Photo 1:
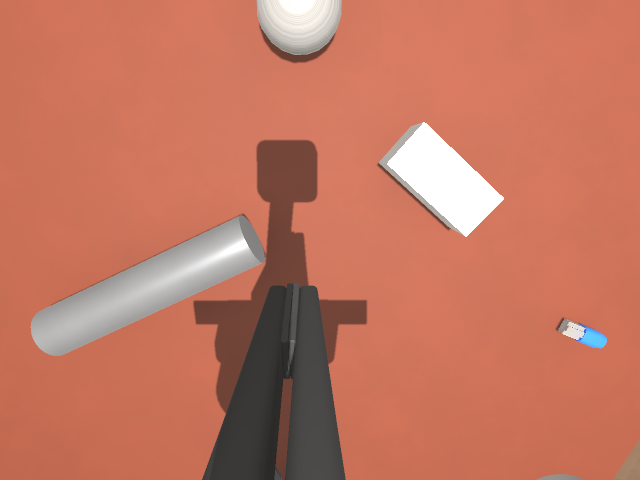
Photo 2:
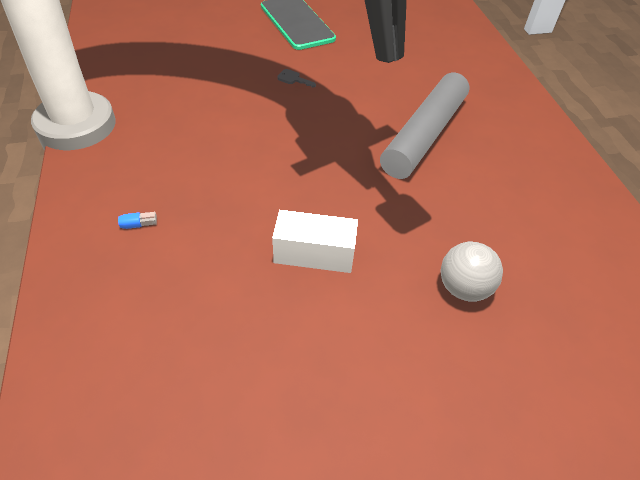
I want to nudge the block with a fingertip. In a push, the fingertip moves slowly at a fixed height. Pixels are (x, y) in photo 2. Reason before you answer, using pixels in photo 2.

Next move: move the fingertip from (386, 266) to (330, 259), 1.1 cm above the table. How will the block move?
Center of mass: (315, 241)
Looking along the push, its line passes 1.3 cm left of the center of mass.
Pushing on the left turns it clockwise.
Answer: It slides, and turns clockwise by about 5° (seen from above).
